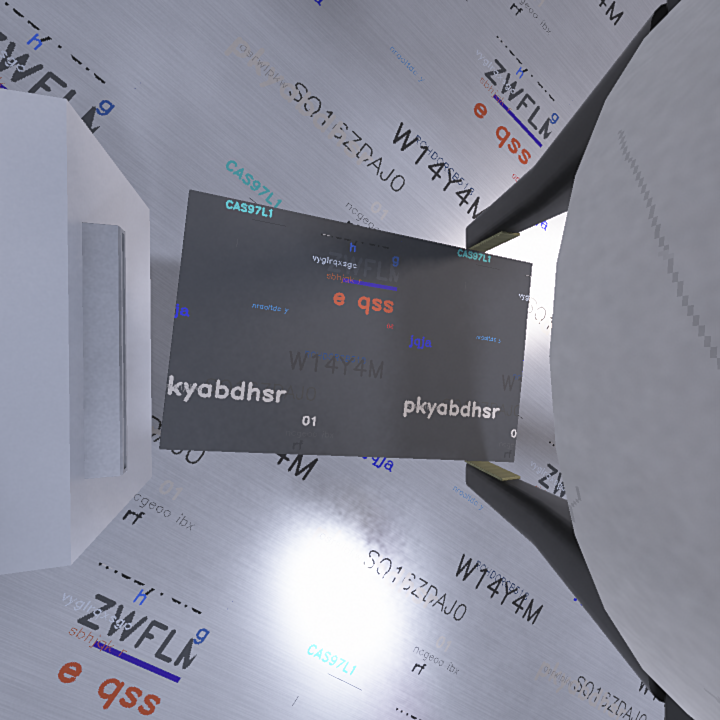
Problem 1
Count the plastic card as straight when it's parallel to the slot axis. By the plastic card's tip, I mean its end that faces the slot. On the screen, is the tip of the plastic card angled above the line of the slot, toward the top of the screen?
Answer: Yes
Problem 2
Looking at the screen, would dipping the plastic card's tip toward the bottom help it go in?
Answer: Yes
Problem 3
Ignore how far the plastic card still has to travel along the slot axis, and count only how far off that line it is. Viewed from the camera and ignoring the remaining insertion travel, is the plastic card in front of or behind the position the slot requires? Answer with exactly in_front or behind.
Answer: in_front
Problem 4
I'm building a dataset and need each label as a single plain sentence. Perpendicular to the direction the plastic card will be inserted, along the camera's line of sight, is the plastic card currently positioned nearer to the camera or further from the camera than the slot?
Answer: It is positioned nearer to the camera.
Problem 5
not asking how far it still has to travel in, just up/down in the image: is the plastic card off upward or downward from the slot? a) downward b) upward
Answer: b
